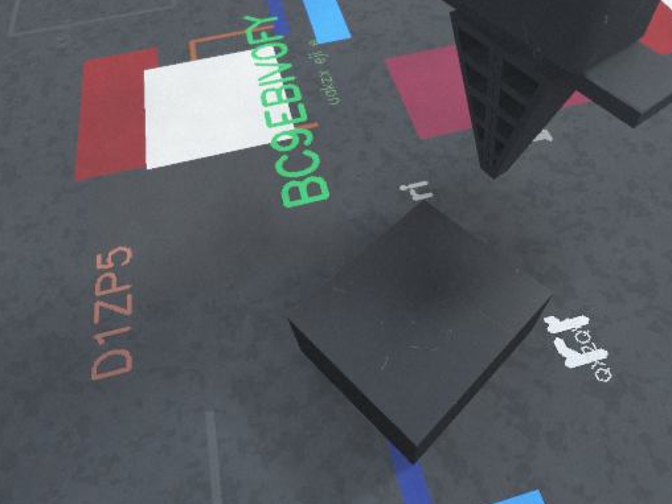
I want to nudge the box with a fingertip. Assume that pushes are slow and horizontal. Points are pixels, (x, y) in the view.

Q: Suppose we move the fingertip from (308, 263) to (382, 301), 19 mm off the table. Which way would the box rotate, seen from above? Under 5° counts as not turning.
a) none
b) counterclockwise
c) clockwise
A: a
